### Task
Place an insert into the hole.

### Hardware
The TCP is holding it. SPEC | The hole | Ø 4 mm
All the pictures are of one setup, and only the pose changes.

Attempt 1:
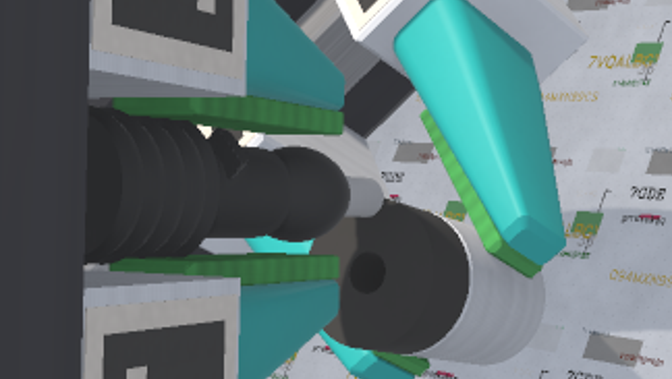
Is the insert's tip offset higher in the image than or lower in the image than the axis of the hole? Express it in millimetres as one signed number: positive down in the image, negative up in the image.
-7
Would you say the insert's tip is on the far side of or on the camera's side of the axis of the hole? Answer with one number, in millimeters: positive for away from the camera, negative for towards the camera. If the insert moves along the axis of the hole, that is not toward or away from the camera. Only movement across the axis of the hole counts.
+2
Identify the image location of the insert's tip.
(367, 197)
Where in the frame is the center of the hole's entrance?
(367, 272)
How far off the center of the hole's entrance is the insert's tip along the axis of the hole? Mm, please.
0 mm

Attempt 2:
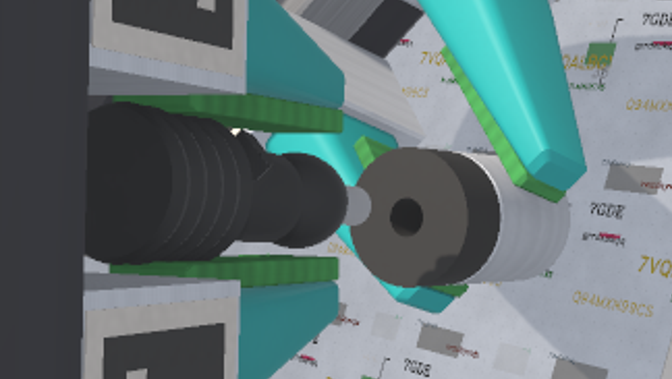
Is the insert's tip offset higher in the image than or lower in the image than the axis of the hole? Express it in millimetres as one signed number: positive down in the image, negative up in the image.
-1
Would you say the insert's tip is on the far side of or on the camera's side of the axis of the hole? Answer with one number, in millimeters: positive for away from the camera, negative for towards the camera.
-1
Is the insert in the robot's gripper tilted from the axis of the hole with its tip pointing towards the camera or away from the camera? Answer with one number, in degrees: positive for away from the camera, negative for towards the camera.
+7.8
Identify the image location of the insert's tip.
(354, 206)
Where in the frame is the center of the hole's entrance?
(406, 217)
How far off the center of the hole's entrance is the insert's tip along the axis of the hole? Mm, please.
11 mm

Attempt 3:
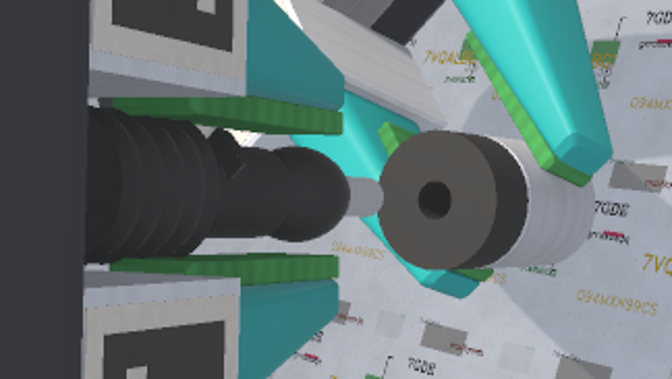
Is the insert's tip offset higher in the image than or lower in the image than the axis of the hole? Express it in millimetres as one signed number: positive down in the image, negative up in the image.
0
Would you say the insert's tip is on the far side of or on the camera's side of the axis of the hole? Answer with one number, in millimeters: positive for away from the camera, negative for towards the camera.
0
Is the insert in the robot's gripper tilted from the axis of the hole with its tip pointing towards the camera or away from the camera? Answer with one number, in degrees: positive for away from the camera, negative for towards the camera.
0.0
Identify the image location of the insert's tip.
(367, 197)
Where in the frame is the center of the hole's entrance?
(434, 200)
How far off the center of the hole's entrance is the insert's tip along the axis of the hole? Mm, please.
12 mm

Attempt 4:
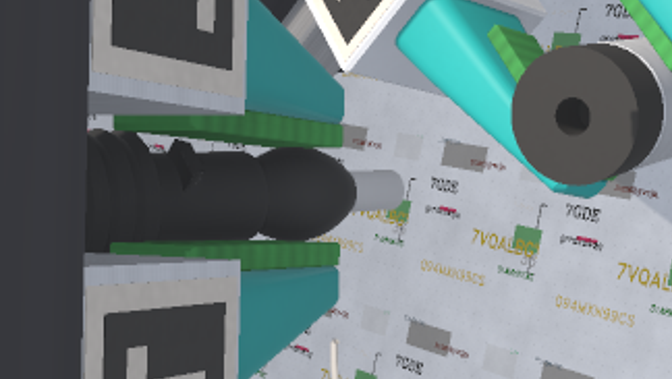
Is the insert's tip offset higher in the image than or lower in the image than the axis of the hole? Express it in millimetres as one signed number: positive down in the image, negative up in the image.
+3
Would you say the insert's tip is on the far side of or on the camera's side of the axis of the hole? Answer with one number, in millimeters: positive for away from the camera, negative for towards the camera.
+9
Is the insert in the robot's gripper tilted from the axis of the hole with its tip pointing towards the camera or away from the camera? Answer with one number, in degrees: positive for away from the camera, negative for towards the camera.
-14.9
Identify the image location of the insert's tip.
(391, 189)
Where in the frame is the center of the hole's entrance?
(572, 116)
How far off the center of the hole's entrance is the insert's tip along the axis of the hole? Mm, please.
22 mm

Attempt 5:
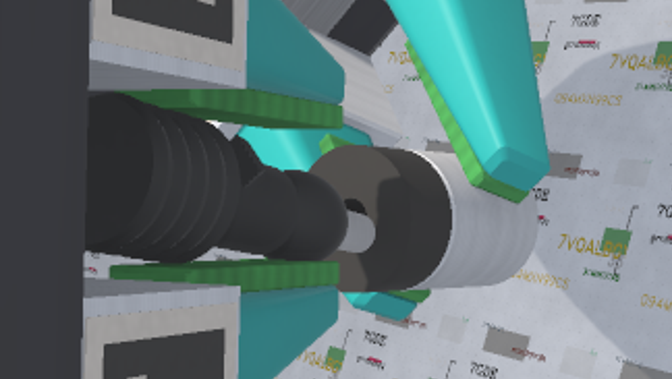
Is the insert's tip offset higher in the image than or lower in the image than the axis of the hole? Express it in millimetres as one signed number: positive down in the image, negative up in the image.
+1
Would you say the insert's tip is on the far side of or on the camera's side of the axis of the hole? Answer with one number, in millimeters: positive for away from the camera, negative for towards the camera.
-2
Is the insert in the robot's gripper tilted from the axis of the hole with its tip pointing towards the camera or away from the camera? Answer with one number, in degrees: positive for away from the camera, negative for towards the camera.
+8.0
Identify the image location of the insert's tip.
(359, 233)
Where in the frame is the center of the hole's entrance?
(350, 218)
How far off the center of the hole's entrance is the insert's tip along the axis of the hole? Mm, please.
1 mm

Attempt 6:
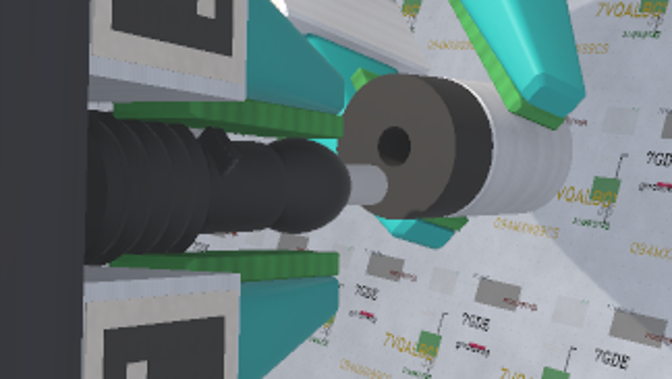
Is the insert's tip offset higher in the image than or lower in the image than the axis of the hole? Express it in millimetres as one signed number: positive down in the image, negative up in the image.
+4
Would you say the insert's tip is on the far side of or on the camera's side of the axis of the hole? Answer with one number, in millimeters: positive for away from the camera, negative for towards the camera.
-2
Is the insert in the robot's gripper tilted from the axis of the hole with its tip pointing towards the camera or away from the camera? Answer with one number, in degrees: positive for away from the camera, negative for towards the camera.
0.0
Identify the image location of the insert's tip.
(372, 184)
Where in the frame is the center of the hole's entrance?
(394, 146)
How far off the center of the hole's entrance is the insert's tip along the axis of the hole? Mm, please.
6 mm

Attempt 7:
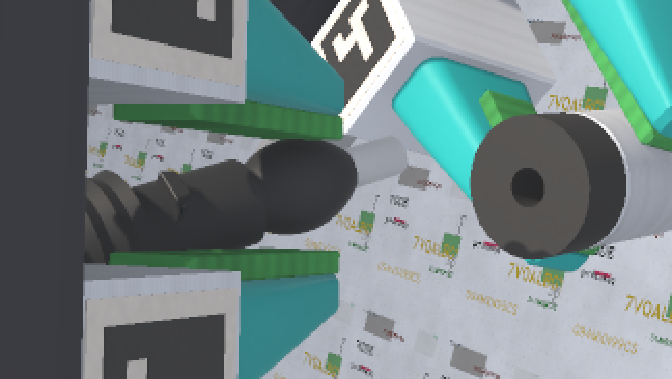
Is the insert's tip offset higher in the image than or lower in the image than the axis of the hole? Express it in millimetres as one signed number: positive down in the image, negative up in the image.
-5
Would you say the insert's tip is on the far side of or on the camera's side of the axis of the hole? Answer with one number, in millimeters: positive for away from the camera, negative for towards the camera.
+4
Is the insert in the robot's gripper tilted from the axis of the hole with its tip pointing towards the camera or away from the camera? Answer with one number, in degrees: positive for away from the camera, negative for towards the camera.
-13.8
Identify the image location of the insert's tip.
(395, 154)
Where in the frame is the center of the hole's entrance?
(527, 187)
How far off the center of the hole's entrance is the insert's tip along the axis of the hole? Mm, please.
15 mm

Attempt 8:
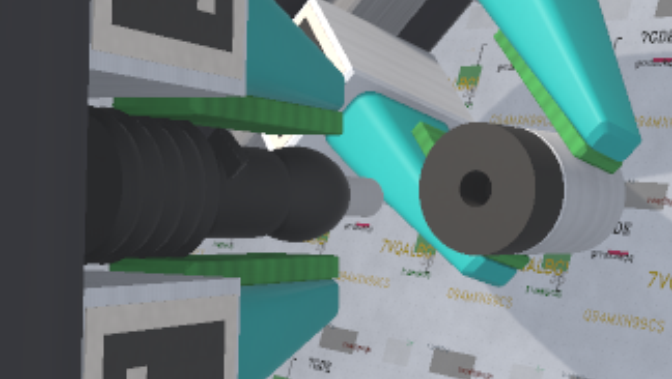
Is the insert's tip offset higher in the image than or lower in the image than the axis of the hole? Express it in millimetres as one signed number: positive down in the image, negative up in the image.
+1
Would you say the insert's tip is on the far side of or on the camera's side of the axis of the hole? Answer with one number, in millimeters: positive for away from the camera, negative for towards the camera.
0
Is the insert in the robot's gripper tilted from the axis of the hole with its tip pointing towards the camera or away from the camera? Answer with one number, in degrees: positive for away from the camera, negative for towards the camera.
0.0
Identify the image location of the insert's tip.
(367, 197)
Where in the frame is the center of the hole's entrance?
(475, 188)
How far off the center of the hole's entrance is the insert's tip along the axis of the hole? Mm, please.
20 mm
